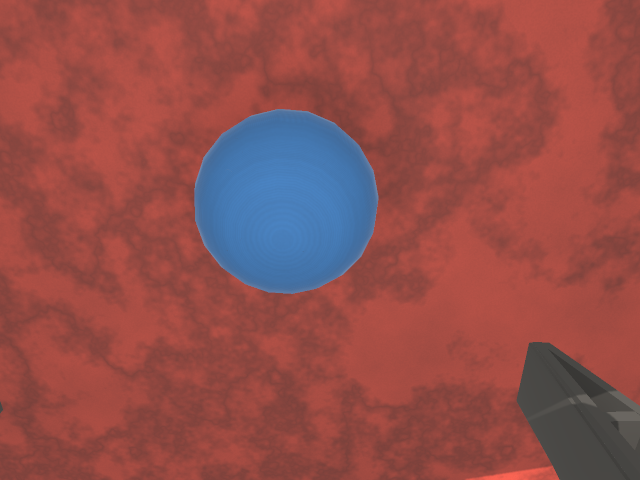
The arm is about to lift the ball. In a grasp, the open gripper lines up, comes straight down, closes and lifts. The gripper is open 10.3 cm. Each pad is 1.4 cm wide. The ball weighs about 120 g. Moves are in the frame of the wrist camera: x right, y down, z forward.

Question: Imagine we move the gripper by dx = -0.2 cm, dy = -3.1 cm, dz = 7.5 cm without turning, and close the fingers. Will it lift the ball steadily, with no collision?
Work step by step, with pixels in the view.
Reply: Open fingertips: [136, 228] and [427, 225]
Their height above the table: 6.2 cm
Way in: clear.
The fingers overlap it by 1.1 cm from their tips.
They meet a corner or a slope.
That's too steep for friction to hold.
Answer: No
